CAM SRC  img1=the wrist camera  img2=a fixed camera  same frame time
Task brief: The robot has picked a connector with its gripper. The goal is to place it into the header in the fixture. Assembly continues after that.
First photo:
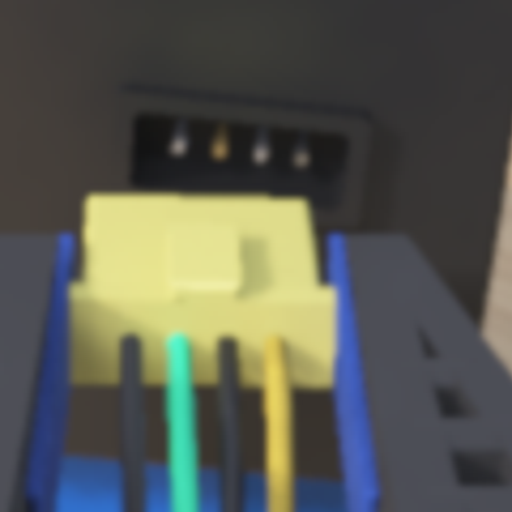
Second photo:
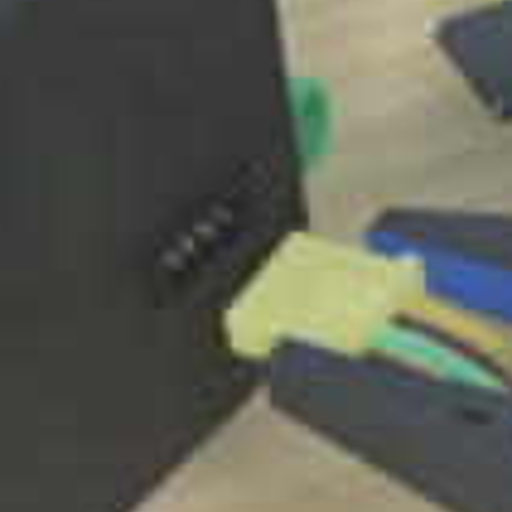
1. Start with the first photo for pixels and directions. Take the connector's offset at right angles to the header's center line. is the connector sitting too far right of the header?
no
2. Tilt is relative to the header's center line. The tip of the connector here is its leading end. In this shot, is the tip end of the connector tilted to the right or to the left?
It's tilted to the left.
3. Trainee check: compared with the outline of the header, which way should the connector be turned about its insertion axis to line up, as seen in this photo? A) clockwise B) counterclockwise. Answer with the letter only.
A
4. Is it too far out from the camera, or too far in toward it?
Too far out from the camera, 1.7 mm.
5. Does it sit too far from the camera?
Yes.
